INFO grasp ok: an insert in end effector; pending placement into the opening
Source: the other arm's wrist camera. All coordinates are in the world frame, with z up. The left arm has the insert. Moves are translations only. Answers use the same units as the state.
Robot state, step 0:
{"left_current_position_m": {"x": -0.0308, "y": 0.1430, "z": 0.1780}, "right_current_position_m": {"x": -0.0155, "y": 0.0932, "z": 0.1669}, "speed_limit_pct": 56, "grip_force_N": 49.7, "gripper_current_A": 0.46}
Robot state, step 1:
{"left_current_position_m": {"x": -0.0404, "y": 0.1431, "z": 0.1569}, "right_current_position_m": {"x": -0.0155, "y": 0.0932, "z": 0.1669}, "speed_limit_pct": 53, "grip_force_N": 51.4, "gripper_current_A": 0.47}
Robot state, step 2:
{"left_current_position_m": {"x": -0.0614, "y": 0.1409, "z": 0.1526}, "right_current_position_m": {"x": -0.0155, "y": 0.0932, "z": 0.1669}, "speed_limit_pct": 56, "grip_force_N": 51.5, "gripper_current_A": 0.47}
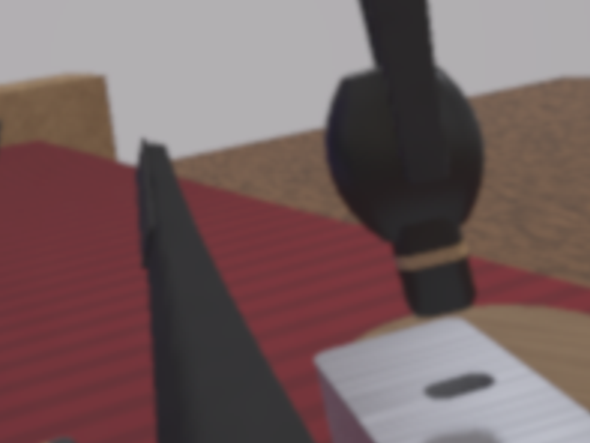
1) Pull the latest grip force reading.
51.5 N
